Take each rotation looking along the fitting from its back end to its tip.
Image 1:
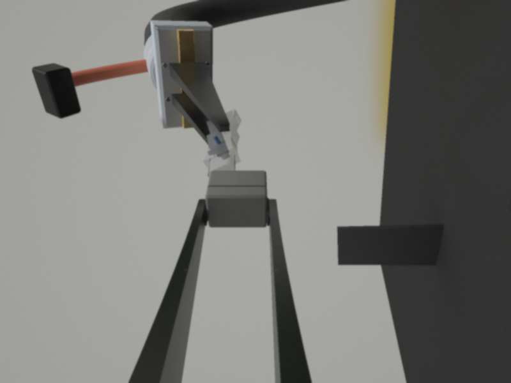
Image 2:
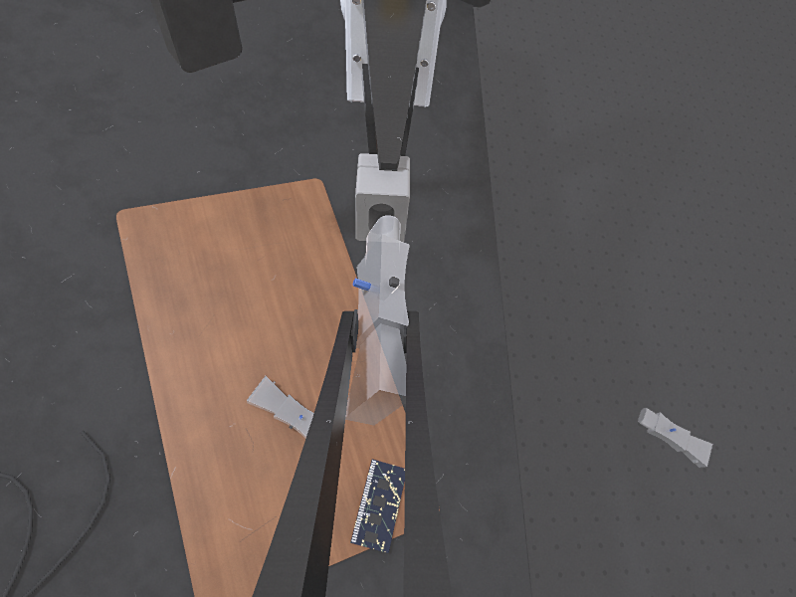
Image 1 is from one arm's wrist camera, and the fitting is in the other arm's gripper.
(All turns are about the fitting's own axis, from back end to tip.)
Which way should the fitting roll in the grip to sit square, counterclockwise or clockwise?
Counterclockwise

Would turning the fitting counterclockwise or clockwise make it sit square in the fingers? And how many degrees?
Counterclockwise, 29.7°

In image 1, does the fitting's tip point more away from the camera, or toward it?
Toward

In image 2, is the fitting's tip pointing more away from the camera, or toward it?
Away
